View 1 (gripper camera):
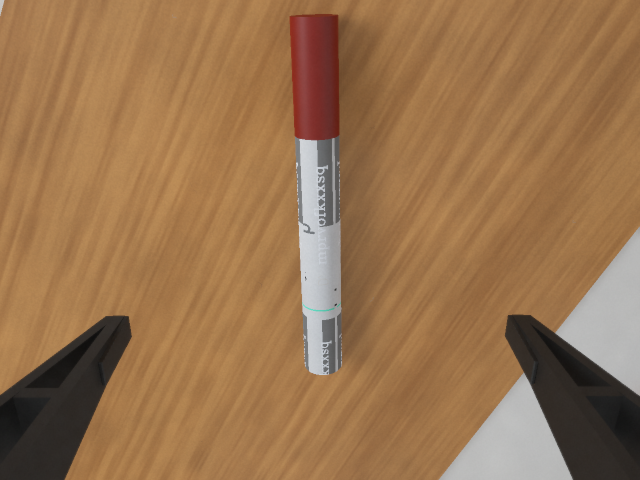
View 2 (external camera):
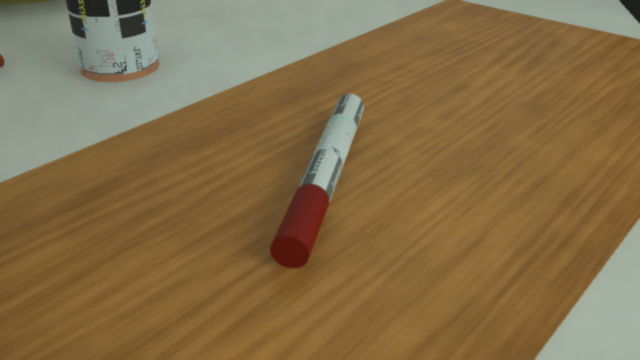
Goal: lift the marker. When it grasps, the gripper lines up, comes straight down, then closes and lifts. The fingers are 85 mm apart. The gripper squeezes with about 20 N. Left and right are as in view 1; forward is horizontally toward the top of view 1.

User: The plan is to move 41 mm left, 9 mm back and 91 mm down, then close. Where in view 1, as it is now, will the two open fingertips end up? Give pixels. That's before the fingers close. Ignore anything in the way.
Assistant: (97, 213) and (323, 213)

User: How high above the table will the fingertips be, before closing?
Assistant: 11 mm

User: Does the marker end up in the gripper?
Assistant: No
